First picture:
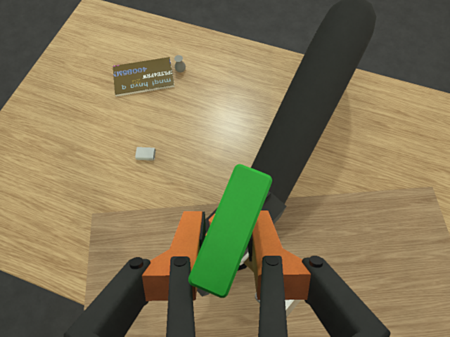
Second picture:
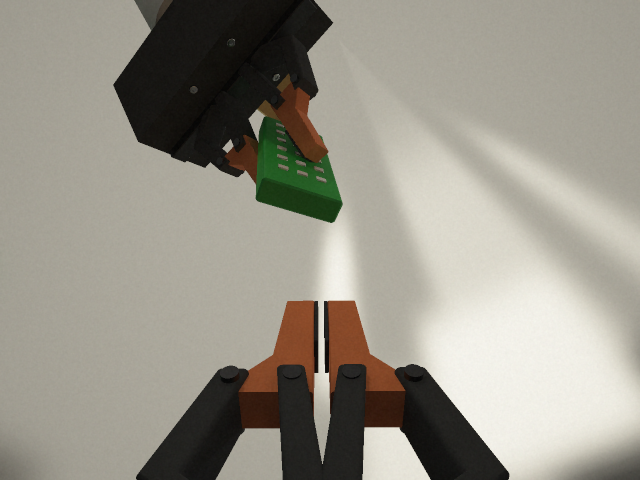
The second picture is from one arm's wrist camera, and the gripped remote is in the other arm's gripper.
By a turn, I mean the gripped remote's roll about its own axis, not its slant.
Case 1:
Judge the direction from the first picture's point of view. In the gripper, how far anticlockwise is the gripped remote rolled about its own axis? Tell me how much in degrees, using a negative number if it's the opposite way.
-23
